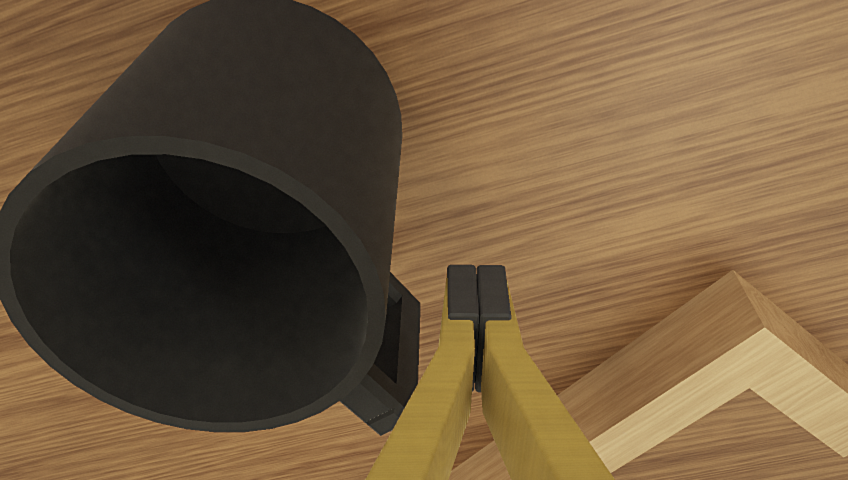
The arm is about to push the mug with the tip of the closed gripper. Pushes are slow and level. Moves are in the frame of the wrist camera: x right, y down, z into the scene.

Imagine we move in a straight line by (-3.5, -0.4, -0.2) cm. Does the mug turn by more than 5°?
No.
